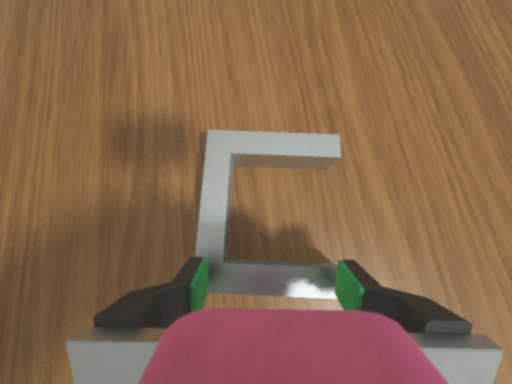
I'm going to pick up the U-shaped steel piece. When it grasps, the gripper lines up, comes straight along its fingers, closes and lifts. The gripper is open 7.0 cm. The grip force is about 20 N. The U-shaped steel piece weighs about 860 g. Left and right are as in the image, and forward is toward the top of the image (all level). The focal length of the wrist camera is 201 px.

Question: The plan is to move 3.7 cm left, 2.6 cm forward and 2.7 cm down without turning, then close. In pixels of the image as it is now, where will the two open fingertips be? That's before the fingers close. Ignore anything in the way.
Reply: [166, 228] and [265, 230]

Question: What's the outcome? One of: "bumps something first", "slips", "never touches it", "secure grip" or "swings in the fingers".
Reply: secure grip

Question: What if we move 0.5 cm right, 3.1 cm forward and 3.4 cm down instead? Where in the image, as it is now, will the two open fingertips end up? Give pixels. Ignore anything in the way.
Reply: [226, 222] and [320, 224]

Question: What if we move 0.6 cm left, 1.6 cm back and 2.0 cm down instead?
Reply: [204, 295] and [316, 297]

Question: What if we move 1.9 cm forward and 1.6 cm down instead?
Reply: [215, 239] and [323, 241]

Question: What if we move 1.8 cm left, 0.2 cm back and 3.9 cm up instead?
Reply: [131, 299] and [328, 303]

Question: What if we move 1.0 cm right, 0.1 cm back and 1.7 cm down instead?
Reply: [230, 270] and [341, 272]

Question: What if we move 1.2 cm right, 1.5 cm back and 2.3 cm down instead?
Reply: [233, 293] and [342, 295]
